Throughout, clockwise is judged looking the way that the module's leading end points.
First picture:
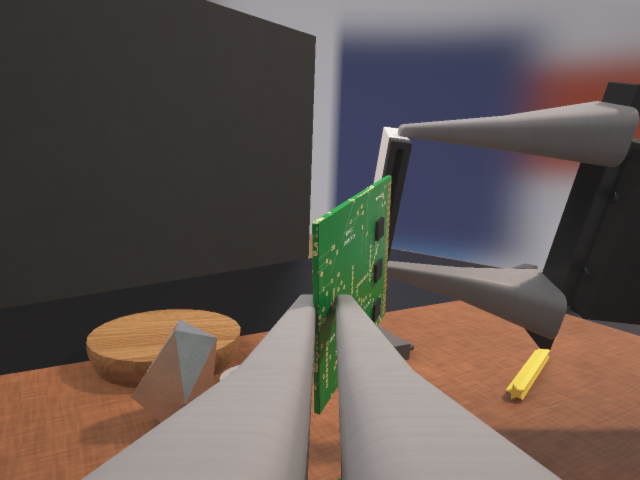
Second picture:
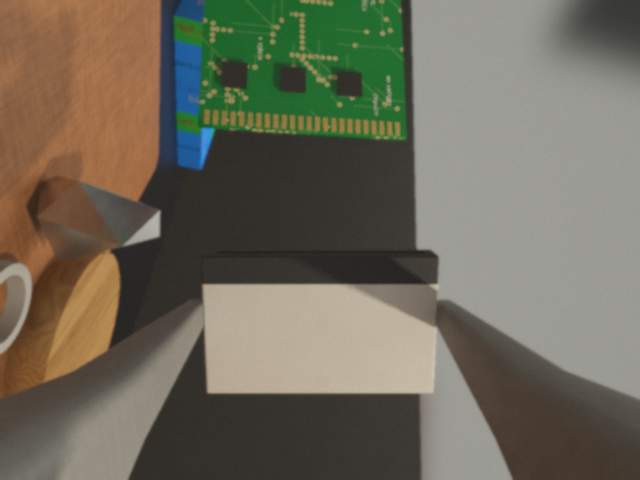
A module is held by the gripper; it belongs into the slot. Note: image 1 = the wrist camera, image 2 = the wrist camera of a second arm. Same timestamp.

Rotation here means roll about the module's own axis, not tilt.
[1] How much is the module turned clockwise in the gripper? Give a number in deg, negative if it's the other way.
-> 0
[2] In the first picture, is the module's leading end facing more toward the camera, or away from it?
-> away
